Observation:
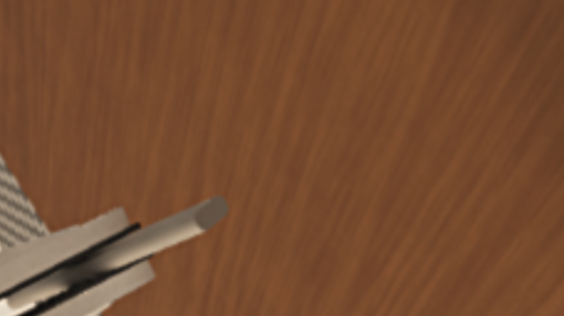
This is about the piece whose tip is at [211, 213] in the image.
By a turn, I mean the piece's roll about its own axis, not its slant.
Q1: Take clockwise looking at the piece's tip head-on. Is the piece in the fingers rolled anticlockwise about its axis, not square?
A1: yes
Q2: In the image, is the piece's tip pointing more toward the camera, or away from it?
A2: toward
